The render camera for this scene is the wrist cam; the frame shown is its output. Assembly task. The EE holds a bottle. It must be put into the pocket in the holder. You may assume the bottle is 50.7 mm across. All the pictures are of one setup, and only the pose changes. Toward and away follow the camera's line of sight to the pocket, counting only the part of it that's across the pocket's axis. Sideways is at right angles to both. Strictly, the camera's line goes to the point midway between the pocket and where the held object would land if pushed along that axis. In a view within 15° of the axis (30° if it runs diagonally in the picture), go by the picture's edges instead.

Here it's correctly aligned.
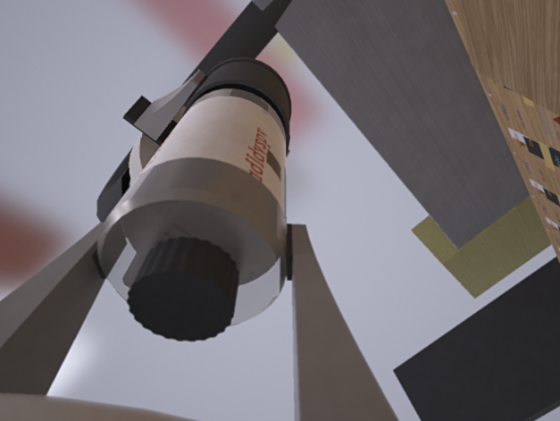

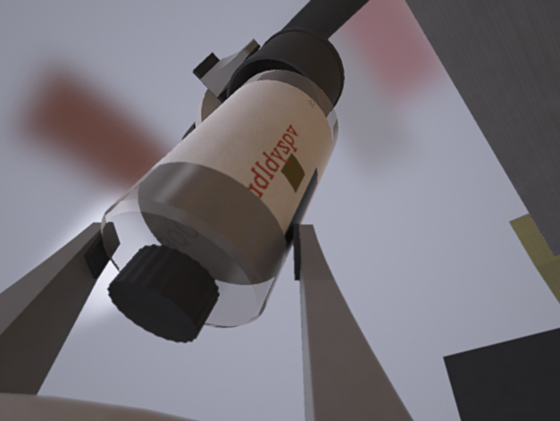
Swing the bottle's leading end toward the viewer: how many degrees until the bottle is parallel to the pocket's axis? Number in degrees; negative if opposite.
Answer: 0
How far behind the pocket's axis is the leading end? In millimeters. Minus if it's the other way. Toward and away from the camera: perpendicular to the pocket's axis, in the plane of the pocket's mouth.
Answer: -13.2
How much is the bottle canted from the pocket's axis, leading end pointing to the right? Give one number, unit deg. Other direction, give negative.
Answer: 0

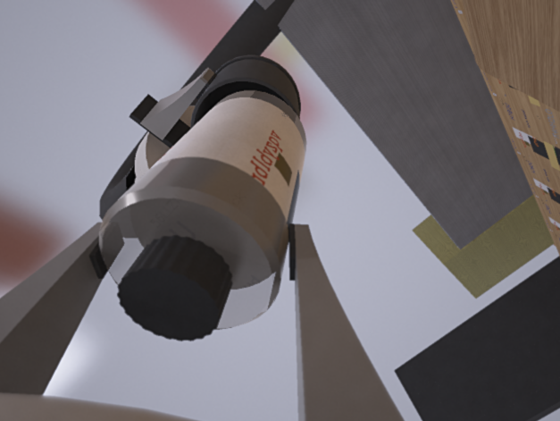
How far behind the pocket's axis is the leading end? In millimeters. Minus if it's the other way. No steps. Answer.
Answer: 1.0
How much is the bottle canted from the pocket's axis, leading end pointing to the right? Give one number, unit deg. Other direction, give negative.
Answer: 7

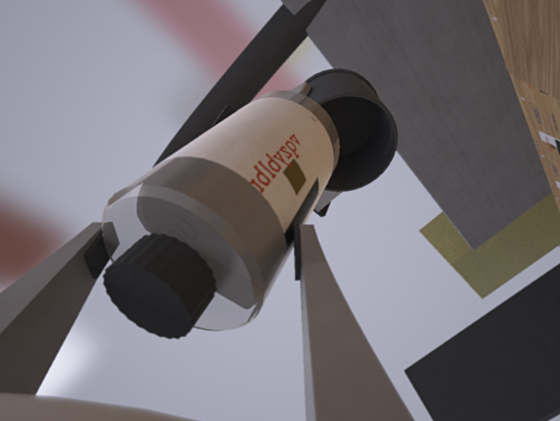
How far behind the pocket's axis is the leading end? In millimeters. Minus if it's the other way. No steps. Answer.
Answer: -13.8
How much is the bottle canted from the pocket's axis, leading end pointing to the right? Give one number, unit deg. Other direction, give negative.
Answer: 19

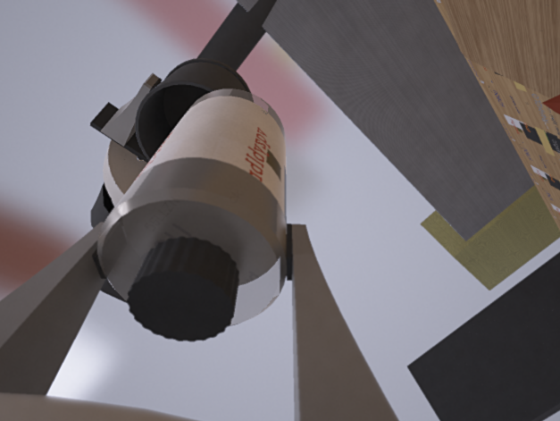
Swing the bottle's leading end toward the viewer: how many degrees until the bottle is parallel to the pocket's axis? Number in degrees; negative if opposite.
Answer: 0
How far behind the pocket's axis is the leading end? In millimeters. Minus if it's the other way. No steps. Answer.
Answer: -11.5
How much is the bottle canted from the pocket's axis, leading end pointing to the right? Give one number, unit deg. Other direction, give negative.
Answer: 0

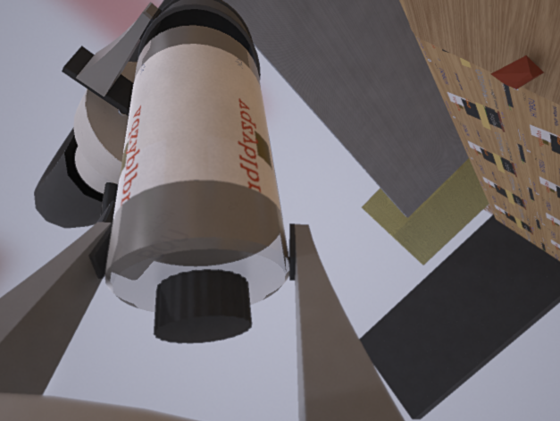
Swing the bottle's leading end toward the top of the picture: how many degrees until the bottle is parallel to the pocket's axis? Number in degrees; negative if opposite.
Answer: -21
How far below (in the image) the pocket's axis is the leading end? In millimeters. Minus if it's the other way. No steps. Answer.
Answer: 0.3

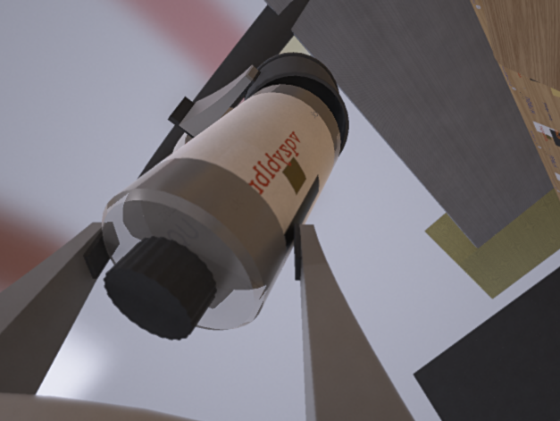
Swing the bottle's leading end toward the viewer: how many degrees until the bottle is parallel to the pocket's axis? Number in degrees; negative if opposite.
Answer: -2
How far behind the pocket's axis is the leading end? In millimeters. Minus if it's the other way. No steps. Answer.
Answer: 0.6
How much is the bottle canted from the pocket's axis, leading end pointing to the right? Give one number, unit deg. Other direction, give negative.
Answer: 20
